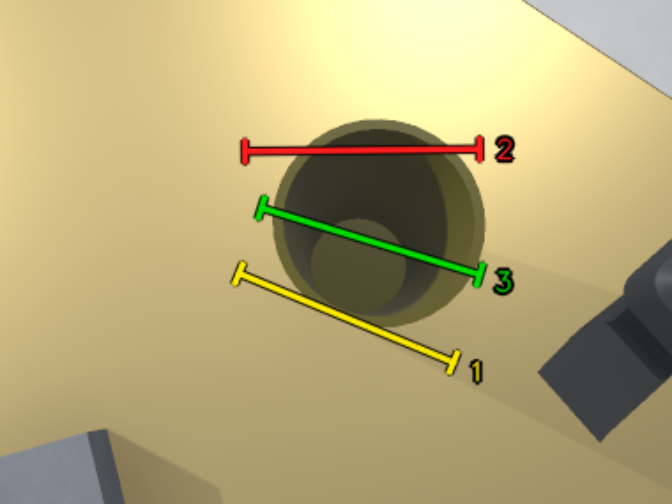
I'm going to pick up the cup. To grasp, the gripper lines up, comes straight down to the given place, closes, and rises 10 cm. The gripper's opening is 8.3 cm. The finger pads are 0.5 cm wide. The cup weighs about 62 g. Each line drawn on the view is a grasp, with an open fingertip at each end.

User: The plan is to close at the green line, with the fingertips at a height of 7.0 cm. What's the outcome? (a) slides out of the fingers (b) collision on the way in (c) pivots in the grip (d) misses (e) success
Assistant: e
